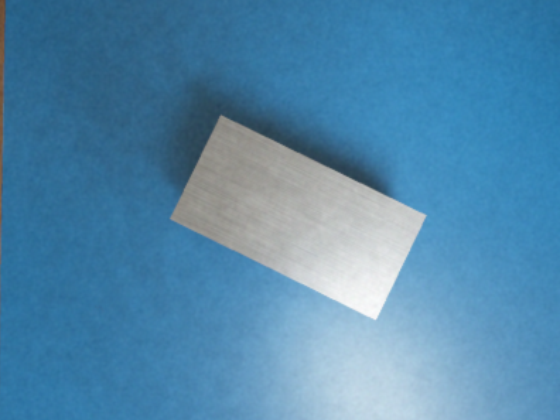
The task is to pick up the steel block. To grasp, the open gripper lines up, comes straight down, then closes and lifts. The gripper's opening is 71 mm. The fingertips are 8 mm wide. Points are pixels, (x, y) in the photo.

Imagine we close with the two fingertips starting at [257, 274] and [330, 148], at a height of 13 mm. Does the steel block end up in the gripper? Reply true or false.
true
